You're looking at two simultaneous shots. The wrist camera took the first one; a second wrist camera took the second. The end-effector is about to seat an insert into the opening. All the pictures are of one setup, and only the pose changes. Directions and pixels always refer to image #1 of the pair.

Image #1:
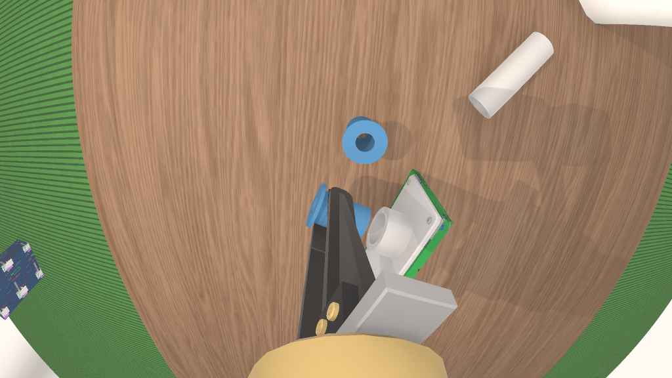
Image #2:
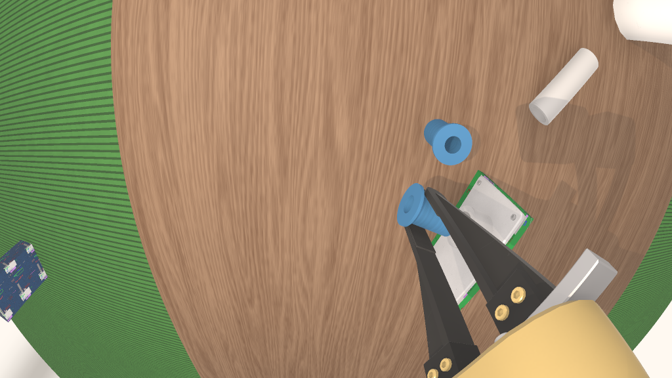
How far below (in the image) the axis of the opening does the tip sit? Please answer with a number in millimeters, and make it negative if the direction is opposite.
0.0

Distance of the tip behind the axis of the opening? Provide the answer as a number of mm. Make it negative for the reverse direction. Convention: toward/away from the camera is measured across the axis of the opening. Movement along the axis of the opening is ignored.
0.0

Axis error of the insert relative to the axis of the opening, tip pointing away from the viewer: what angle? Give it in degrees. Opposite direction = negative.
0

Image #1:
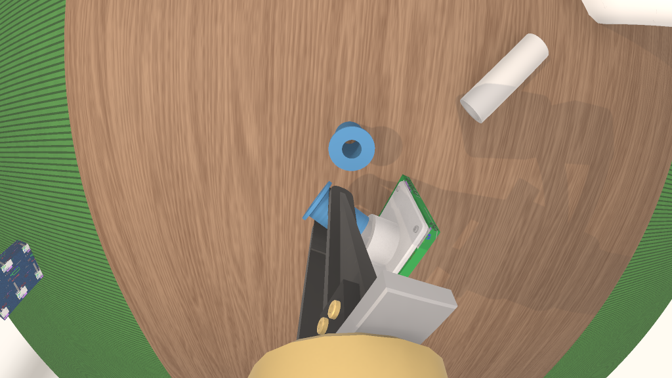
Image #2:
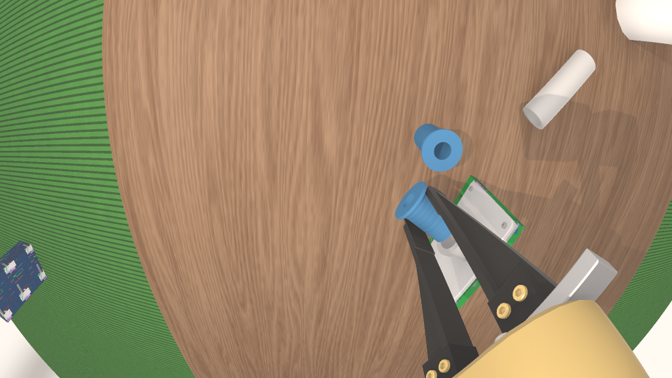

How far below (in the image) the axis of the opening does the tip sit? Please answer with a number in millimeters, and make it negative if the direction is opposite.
-1.9

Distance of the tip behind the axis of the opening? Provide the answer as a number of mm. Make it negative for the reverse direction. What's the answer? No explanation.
-1.3

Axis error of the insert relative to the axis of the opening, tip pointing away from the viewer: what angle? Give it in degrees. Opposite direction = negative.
-4
